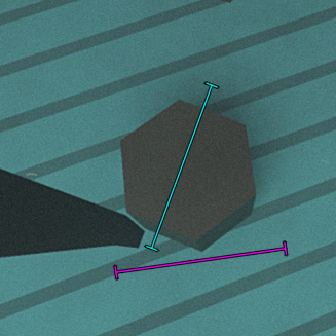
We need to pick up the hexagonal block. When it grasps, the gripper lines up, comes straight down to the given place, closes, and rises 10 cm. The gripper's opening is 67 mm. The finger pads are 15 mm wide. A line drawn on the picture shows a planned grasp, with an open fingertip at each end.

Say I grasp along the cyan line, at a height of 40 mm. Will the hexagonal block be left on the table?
Yes.
